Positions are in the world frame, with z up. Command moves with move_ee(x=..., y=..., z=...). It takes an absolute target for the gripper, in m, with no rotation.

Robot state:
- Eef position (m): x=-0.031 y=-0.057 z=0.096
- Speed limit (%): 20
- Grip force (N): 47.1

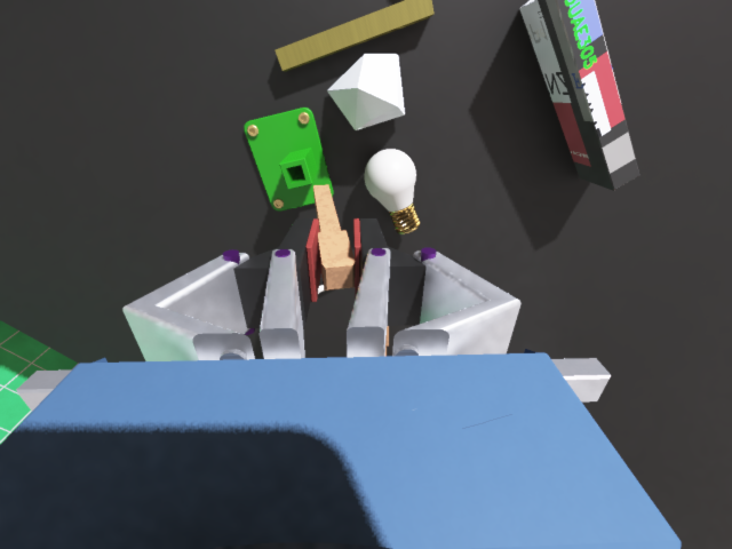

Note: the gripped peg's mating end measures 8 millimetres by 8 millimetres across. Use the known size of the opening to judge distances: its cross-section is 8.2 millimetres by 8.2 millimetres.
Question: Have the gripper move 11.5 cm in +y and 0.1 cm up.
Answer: move_ee(x=-0.031, y=0.058, z=0.097)
